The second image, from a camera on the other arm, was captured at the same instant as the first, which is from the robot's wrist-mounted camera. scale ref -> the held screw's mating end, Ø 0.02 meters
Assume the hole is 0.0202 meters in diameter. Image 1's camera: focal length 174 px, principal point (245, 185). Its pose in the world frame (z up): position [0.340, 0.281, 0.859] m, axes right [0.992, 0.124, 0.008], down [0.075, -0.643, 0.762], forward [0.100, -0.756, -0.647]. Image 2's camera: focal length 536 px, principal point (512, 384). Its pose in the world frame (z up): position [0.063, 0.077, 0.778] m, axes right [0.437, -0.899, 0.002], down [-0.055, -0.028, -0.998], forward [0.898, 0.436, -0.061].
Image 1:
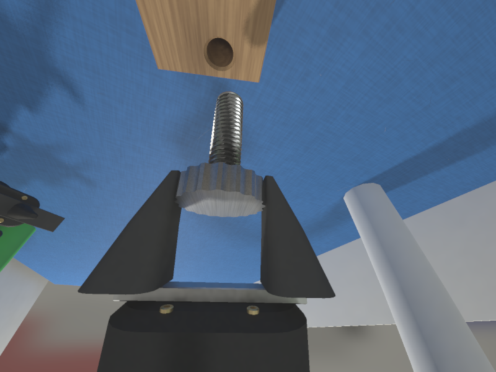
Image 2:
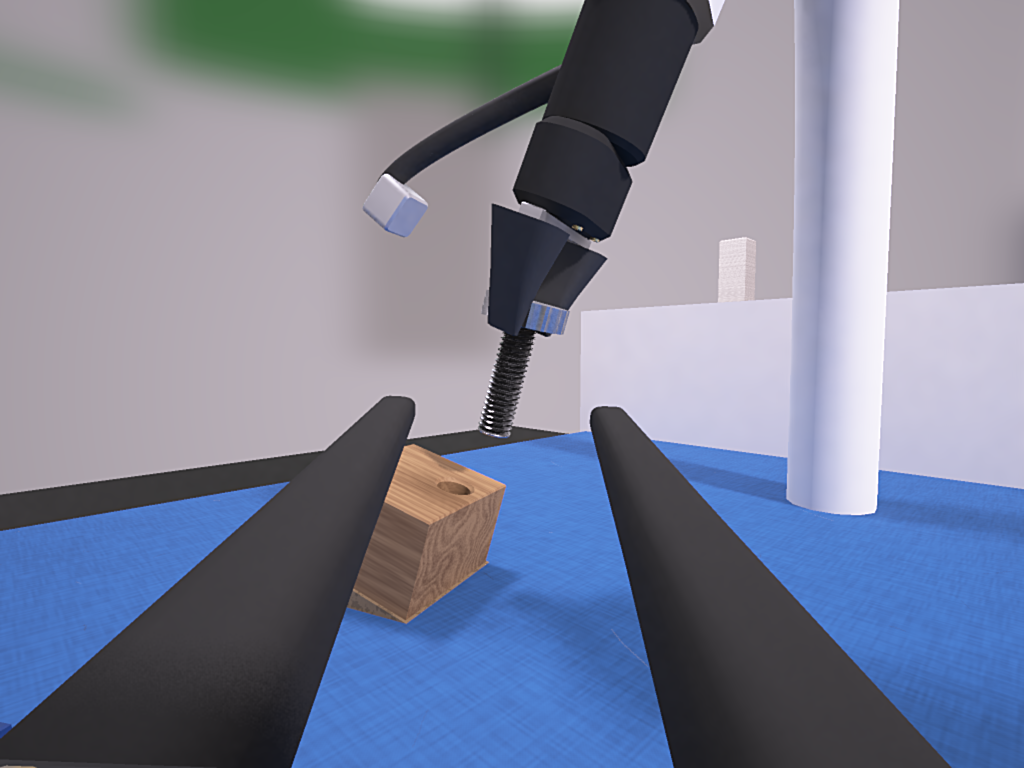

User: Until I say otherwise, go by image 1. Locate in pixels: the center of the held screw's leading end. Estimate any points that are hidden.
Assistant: (230, 102)
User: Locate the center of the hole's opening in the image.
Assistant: (219, 54)
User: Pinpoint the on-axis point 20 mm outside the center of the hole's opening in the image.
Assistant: (217, 72)
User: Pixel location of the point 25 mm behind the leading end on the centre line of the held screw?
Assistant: (227, 129)
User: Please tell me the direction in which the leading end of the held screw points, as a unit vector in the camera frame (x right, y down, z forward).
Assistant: [0.03, -0.91, 0.41]
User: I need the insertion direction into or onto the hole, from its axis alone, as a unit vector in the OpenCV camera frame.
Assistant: [0.03, -0.91, 0.41]
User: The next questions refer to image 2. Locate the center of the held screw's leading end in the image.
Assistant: (493, 432)
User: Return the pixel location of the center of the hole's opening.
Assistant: (454, 485)
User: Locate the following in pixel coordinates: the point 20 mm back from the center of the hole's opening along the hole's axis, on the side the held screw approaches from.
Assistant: (462, 454)
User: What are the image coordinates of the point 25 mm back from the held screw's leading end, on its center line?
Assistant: (504, 391)
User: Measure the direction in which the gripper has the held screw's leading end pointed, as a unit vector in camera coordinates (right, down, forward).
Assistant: [-0.25, 0.95, 0.18]
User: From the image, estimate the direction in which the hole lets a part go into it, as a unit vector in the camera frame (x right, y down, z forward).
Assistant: [-0.25, 0.95, 0.18]
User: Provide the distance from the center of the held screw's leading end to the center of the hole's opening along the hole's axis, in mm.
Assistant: 35.9
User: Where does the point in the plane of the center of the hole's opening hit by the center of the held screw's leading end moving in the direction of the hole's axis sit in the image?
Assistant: (478, 488)
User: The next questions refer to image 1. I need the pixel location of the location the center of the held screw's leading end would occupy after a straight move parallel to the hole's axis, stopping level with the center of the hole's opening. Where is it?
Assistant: (232, 71)
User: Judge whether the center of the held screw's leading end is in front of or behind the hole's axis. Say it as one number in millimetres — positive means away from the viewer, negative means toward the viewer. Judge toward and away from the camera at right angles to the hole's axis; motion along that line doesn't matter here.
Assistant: +9.7
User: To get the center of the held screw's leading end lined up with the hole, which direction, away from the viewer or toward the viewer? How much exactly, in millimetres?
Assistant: 9.7 mm toward
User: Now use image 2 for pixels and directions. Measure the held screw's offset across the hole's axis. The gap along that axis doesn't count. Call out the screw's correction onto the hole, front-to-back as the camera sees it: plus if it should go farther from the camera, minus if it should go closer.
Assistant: -4.6 mm
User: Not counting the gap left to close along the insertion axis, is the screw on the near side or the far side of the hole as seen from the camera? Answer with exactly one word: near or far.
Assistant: far
